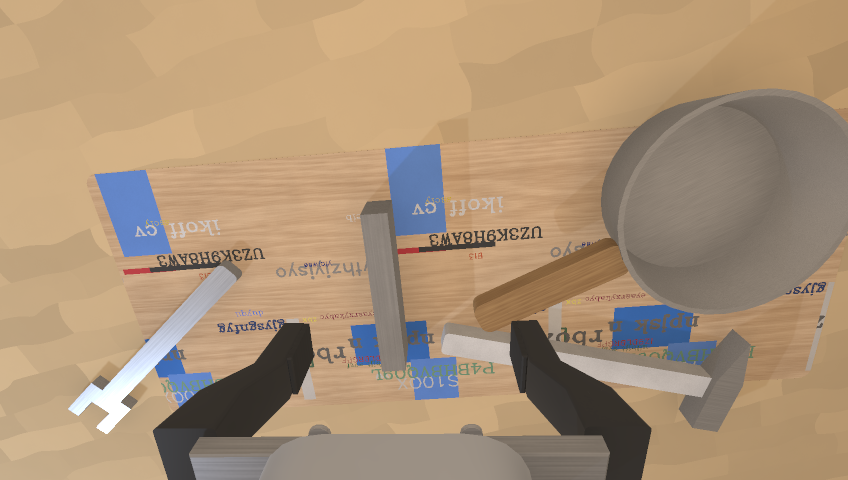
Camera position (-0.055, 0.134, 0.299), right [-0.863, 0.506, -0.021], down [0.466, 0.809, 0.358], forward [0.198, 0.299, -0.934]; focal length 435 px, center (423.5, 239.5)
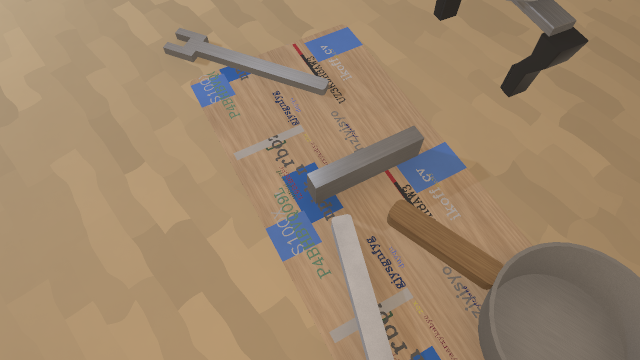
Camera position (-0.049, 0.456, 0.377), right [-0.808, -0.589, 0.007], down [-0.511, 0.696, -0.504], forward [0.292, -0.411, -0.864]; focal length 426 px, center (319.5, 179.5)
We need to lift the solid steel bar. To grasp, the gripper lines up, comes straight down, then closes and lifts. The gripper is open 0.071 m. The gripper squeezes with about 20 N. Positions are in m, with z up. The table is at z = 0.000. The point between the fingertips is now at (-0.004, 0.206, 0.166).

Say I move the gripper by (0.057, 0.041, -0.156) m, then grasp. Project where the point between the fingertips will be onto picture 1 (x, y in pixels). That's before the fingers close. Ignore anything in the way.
(383, 292)

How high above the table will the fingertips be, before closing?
0.010 m

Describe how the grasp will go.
It's held firmly, and lifts cleanly.
